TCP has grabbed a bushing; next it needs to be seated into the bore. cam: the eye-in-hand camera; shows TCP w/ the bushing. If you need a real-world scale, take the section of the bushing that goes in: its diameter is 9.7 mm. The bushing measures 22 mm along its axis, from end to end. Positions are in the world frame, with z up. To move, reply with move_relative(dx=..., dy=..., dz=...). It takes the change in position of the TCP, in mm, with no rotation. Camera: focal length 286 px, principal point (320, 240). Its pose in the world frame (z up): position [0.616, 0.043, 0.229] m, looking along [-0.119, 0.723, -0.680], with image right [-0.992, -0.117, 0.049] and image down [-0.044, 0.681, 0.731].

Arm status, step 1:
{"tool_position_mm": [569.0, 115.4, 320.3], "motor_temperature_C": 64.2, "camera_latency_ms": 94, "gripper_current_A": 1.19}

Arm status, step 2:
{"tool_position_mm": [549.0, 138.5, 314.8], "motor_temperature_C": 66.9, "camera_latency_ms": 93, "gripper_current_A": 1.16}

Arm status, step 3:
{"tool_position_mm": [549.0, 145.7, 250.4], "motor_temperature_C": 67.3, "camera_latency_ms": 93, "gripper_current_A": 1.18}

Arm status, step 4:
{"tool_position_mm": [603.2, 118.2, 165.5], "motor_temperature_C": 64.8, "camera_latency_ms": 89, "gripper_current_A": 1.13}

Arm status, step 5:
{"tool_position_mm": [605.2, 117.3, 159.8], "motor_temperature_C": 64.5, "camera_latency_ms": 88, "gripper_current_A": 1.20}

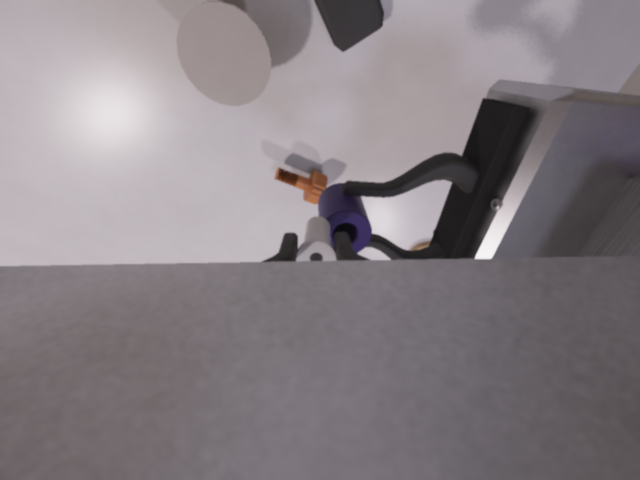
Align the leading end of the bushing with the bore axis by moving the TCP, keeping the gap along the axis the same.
move_relative(dx=-11.7, dy=2.5, dz=1.3)
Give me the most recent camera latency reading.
88 ms
